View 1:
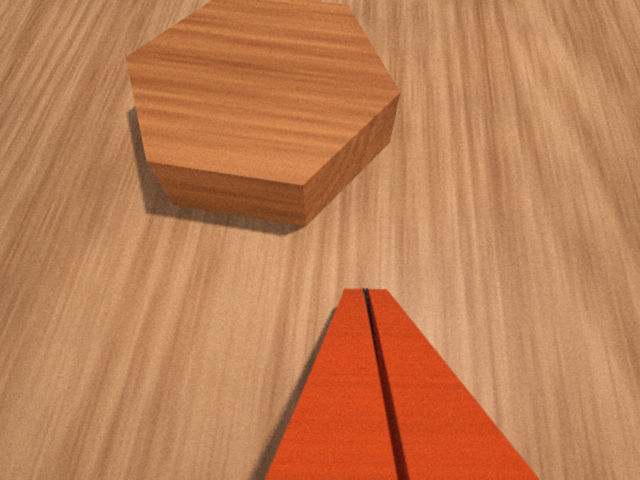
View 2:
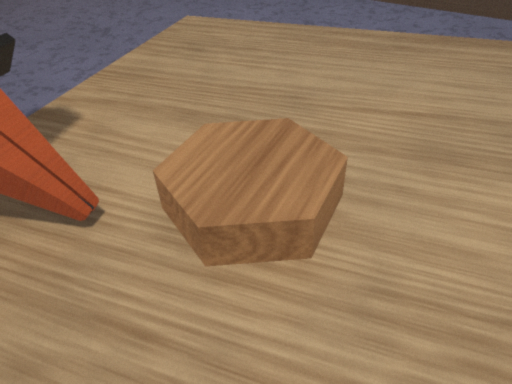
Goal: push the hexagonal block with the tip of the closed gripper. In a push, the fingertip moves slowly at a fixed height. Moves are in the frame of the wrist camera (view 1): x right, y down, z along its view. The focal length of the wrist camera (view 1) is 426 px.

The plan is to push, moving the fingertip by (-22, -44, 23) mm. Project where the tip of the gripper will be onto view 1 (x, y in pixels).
(289, 151)

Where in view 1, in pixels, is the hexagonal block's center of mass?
(263, 101)

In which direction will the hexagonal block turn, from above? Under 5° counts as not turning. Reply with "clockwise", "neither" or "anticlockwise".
neither
